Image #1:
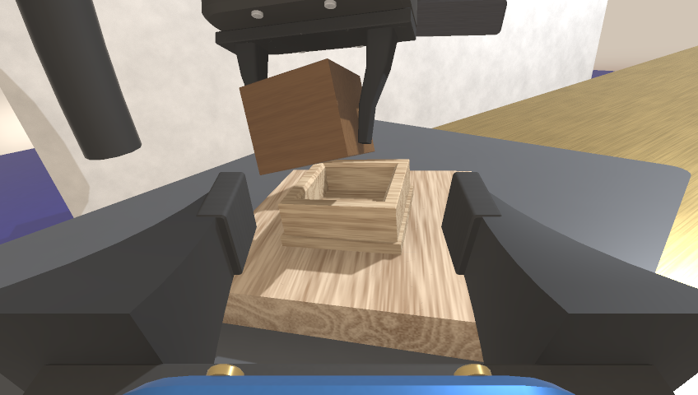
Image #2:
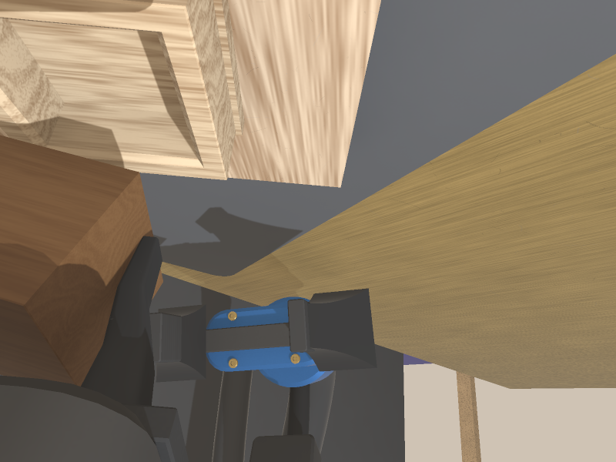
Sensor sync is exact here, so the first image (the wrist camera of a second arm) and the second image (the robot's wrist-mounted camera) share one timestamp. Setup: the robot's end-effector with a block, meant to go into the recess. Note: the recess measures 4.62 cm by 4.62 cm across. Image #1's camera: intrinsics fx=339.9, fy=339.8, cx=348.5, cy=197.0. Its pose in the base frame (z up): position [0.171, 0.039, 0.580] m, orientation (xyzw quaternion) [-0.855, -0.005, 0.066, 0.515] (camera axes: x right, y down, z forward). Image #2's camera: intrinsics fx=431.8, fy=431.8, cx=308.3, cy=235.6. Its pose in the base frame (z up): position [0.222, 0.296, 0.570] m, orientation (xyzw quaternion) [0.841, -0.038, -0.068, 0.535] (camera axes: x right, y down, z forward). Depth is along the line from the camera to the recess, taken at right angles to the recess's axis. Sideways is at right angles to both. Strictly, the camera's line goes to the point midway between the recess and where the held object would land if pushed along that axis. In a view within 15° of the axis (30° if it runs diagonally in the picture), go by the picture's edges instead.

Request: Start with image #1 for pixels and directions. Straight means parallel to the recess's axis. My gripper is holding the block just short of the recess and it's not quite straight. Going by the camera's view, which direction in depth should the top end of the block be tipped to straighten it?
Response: Toward the camera
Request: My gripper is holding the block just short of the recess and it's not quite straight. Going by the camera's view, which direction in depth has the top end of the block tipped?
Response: Away from the camera
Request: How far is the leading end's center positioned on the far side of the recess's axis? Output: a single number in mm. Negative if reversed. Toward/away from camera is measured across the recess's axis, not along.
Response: -19.3
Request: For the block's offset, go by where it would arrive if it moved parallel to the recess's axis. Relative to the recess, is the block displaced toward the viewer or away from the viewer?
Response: Toward the viewer
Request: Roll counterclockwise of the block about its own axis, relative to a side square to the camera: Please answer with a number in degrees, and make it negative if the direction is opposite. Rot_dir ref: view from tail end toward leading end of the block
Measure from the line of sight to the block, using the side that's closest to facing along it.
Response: -24
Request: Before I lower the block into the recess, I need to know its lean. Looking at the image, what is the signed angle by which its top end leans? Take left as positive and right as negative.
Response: 4°
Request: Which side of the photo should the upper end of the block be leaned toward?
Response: The right.
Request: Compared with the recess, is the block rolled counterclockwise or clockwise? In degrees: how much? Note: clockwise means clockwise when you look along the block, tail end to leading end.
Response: Clockwise, 1 degree
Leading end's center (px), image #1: (321, 162)
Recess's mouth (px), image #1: (349, 179)
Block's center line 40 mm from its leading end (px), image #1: (304, 82)
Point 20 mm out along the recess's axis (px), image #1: (345, 147)
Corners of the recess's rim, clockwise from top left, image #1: (324, 164), (394, 164), (381, 199), (298, 197)
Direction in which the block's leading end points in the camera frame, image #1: [0.21, 0.97, 0.11]
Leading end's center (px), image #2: (80, 213)
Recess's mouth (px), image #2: (89, 105)
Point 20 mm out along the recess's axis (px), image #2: (65, 170)
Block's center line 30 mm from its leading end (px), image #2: (4, 296)
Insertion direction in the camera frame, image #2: [0.07, -0.91, 0.42]
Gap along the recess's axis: 20.2 mm
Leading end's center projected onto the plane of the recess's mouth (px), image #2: (100, 155)
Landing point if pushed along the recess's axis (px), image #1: (327, 197)
